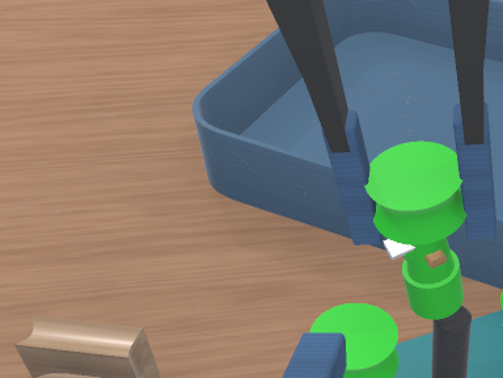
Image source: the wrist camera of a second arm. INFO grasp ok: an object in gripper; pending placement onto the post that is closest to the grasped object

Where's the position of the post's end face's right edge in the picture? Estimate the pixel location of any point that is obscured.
(466, 314)
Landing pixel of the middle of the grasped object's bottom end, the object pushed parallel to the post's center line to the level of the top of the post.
(435, 309)
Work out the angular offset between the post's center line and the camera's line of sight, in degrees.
43 degrees
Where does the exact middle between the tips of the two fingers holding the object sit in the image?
(425, 232)
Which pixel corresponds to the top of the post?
(452, 313)
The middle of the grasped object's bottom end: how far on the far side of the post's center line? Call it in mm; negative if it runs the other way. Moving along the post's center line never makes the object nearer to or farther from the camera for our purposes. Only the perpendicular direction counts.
1.5
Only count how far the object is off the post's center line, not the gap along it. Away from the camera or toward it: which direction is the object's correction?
Toward the camera.
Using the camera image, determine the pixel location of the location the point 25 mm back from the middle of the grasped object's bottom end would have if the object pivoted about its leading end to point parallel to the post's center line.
(438, 237)
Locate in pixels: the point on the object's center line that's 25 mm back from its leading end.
(426, 242)
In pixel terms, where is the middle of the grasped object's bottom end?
(436, 298)
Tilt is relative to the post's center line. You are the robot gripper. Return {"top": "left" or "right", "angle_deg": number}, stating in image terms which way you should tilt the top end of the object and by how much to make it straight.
{"top": "right", "angle_deg": 8}
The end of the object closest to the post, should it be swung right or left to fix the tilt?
It should be swung left.
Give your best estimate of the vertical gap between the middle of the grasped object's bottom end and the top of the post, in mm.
5.0 mm
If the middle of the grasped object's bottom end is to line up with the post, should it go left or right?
right
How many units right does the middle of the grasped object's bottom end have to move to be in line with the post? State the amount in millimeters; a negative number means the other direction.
5.2
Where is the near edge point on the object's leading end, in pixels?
(435, 320)
